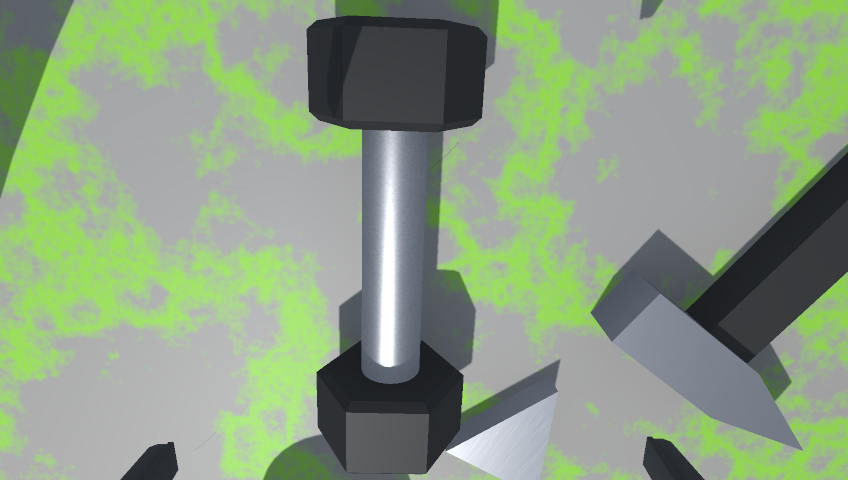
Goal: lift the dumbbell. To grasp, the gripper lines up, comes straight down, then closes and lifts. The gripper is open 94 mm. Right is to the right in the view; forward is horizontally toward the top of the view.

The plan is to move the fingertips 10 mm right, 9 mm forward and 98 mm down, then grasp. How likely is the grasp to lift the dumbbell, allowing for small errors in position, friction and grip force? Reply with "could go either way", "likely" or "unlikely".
unlikely
